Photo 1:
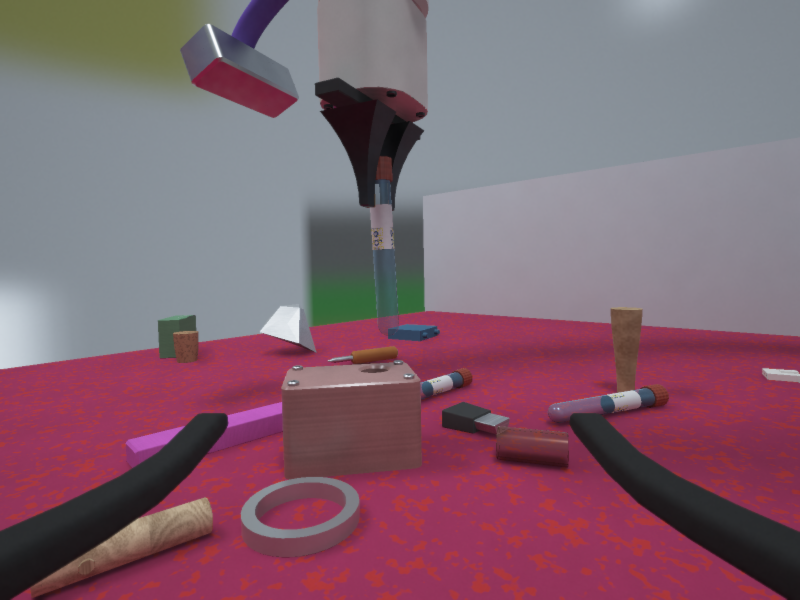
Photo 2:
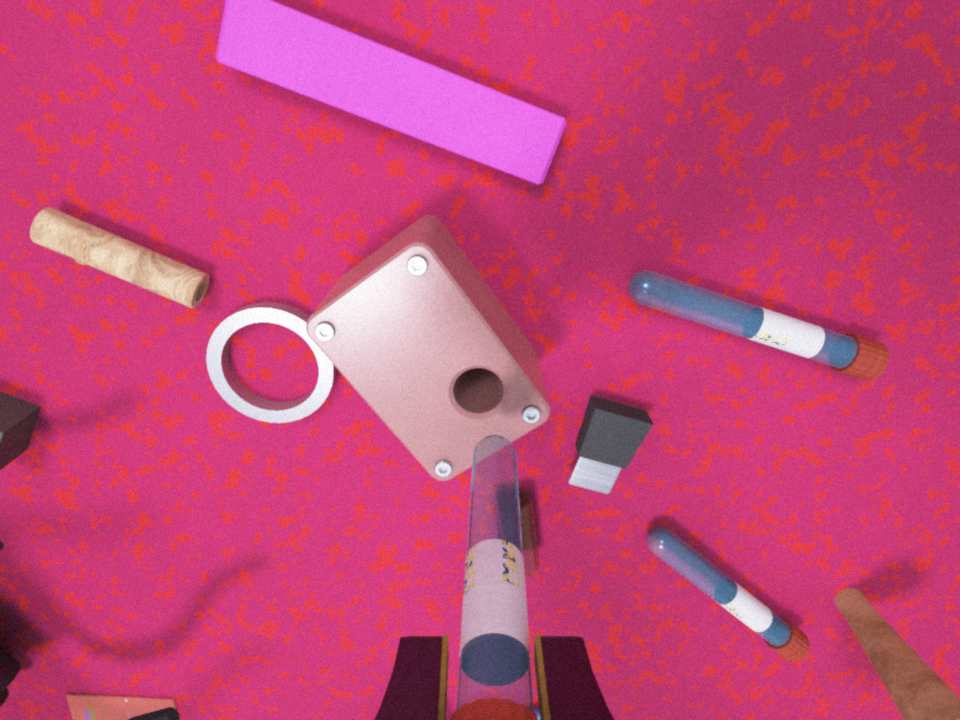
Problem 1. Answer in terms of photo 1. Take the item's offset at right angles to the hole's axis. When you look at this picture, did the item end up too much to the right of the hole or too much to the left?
right

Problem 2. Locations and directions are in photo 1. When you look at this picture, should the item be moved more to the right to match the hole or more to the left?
left

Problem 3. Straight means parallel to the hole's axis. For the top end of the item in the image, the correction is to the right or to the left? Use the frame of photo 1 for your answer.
right

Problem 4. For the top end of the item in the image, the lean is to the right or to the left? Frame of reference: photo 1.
left
